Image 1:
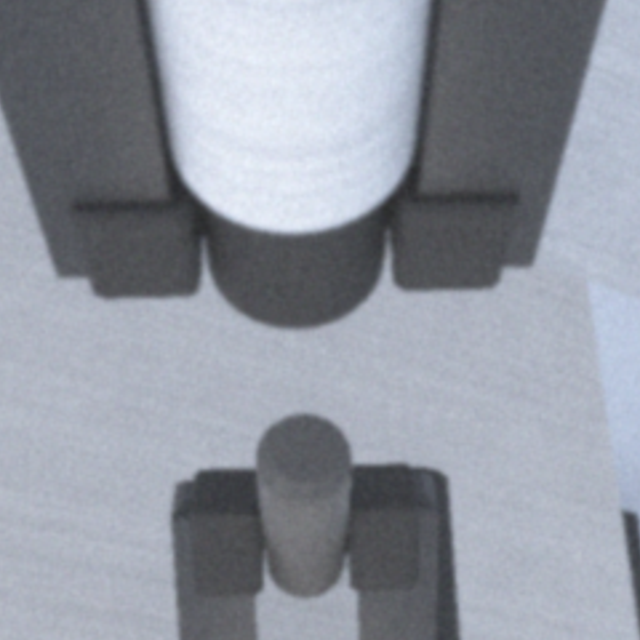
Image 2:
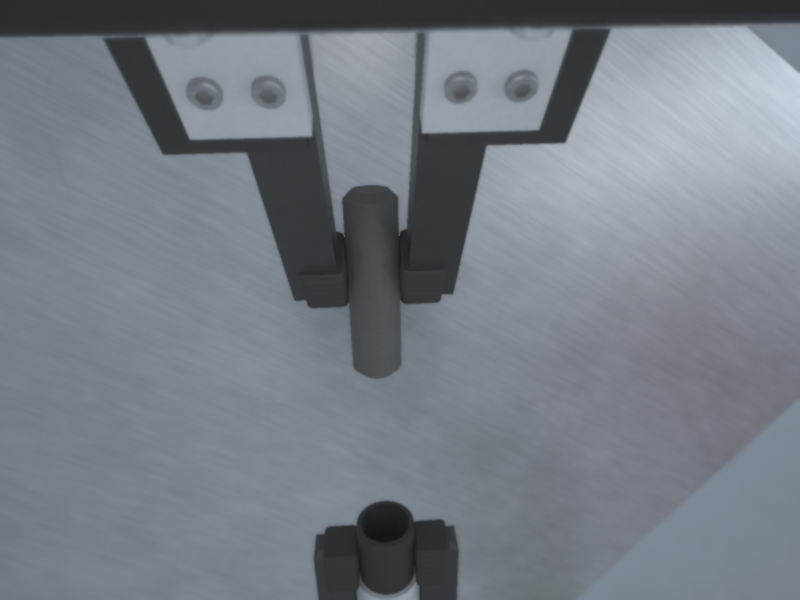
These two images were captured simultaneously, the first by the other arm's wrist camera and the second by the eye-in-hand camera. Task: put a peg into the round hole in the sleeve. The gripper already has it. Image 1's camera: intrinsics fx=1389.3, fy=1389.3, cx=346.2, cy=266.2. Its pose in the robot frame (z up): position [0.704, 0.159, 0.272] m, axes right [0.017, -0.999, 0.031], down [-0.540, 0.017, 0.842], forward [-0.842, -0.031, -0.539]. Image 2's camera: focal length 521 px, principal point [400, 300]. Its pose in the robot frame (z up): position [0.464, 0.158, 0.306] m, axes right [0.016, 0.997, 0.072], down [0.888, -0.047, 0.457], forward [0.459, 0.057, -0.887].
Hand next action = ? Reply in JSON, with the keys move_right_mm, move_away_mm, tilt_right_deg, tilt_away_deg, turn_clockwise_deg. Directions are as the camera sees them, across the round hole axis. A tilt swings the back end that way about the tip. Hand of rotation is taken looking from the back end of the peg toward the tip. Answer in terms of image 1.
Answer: {"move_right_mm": -0.3, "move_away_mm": -0.5, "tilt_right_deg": 0, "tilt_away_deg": 0, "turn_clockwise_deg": 0}
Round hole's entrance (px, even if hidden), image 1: [296, 249]
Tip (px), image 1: [303, 452]
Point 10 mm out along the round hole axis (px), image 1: [297, 299]
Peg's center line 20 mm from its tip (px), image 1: [304, 505]
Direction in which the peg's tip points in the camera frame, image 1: [0.02, -0.49, -0.87]
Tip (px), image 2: [377, 369]
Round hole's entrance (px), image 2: [385, 522]
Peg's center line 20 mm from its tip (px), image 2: [374, 298]
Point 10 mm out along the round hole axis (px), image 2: [384, 496]
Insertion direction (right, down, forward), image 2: [0.02, 0.91, 0.41]
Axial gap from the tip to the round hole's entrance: 52.5 mm
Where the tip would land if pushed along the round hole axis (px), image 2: [384, 521]
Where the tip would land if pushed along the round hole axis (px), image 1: [299, 245]

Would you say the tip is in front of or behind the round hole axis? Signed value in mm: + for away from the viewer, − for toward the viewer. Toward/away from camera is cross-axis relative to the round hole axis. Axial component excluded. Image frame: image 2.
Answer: +0.5

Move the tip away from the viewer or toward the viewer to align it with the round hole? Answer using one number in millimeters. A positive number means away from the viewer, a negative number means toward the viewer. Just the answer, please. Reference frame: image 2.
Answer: -0.5
